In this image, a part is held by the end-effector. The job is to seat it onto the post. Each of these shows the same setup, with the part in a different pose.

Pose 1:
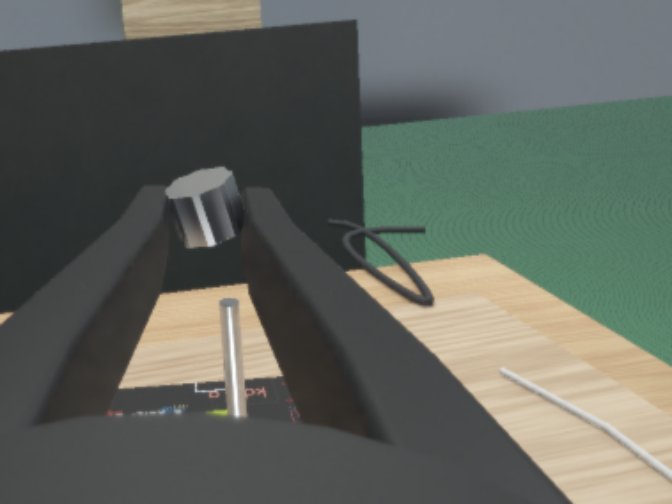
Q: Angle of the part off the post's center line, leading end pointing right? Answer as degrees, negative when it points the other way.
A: 13

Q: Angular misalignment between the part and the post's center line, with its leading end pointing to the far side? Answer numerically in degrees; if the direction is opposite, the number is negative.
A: 5

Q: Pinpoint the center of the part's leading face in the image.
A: (213, 230)

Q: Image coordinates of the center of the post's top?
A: (228, 302)

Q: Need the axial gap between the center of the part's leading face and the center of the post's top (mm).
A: 20.8

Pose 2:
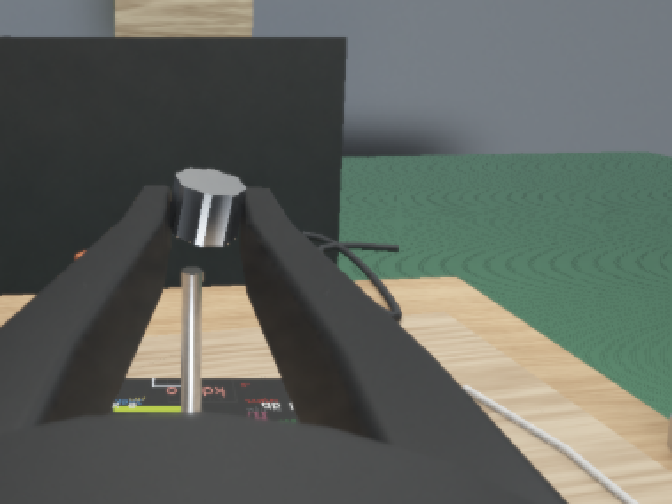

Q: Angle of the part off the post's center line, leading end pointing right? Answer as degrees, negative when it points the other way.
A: -9

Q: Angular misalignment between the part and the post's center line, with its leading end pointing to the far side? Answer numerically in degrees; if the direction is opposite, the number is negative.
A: 8

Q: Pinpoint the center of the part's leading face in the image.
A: (201, 230)

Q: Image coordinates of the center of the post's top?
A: (192, 270)

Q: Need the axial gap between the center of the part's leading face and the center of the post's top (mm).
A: 9.7

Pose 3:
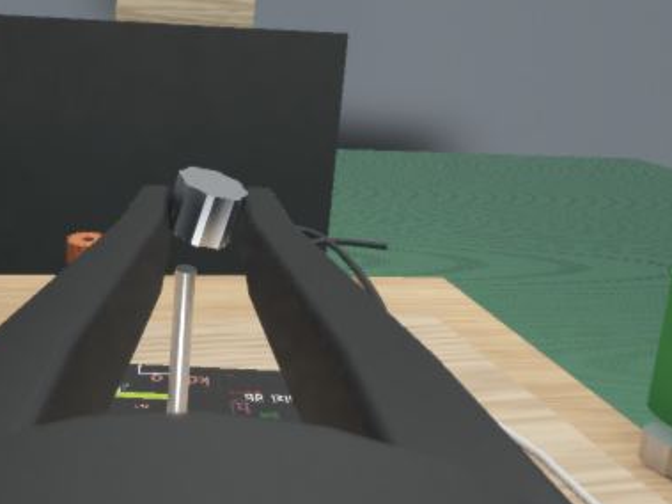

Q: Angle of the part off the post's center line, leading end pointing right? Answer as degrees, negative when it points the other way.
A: -13

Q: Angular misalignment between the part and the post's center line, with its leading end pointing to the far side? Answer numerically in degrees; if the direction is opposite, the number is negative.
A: 6

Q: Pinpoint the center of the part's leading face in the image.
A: (197, 230)

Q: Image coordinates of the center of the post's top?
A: (185, 268)

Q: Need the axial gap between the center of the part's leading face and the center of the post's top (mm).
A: 10.0

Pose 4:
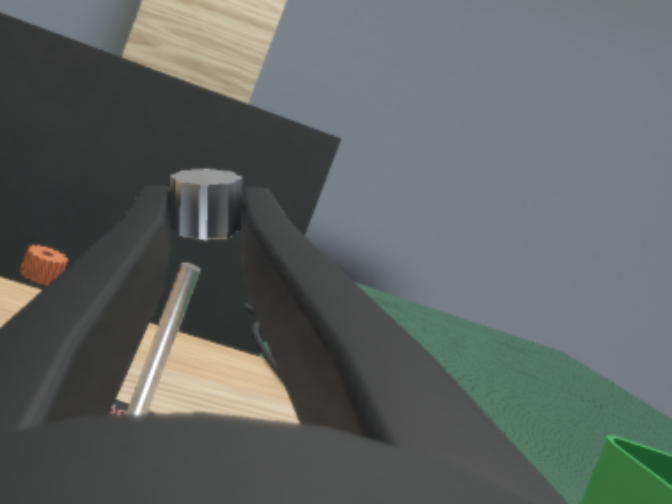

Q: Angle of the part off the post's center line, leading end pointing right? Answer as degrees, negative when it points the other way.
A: 19

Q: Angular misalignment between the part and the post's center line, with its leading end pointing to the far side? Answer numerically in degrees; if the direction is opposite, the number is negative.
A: 8

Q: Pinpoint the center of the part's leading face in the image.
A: (205, 228)

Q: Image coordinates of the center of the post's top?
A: (191, 266)

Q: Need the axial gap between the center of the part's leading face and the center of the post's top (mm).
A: 11.3

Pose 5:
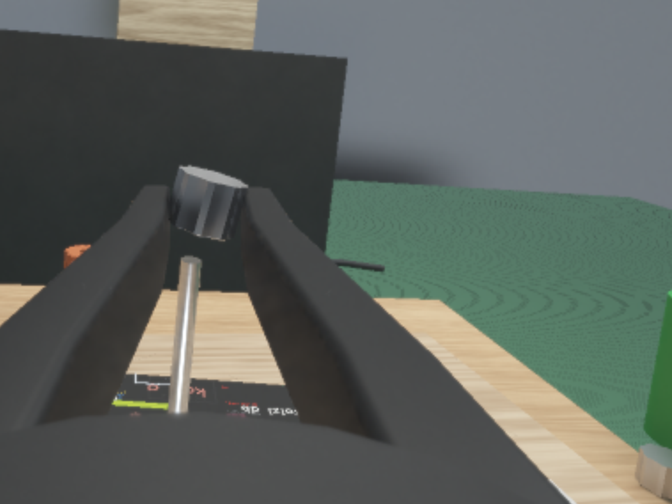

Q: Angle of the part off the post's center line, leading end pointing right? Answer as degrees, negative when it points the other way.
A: -10

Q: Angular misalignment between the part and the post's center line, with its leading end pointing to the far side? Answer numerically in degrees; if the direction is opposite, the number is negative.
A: -3

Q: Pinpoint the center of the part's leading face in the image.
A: (199, 227)

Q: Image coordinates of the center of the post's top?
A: (191, 260)

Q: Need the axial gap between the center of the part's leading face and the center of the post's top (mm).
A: 9.6

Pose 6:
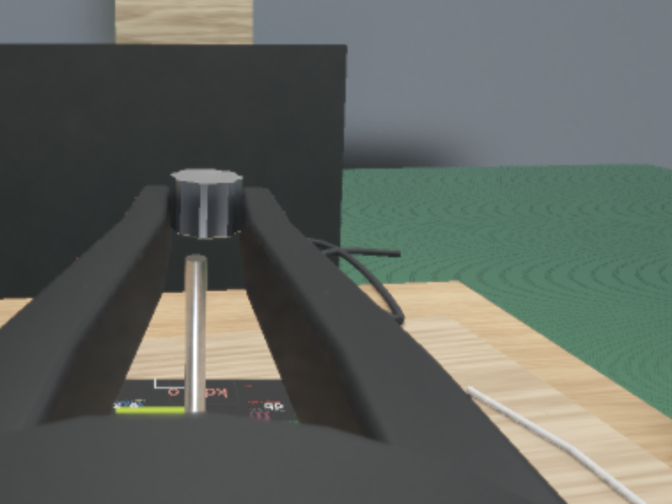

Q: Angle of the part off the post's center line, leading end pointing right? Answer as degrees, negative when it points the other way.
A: -1

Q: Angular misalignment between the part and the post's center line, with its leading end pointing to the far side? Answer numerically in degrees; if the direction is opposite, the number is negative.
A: 0

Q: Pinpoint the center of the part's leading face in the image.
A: (205, 228)

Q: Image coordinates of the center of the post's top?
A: (196, 258)

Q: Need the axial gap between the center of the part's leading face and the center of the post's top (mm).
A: 7.2

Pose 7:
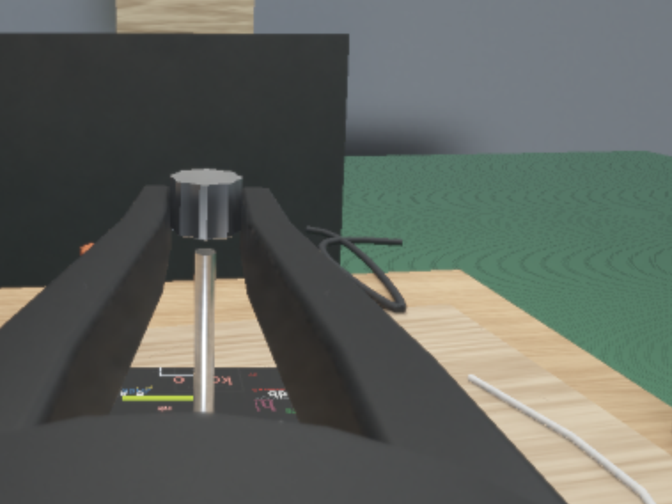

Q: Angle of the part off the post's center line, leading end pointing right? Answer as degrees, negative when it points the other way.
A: 0

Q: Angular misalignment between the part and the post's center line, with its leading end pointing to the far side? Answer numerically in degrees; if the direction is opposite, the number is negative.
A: 0

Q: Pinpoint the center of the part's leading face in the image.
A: (205, 228)

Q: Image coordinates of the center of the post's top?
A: (205, 251)

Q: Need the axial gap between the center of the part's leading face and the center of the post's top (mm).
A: 6.1

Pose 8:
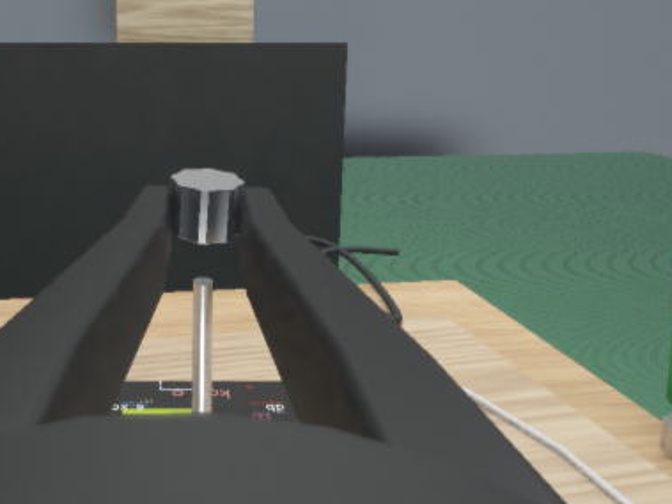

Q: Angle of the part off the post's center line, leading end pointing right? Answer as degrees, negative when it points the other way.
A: -3

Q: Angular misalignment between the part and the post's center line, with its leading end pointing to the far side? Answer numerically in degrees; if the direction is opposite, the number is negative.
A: 5

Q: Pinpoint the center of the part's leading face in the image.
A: (204, 230)

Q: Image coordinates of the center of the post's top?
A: (203, 281)

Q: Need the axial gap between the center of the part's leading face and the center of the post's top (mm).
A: 15.6
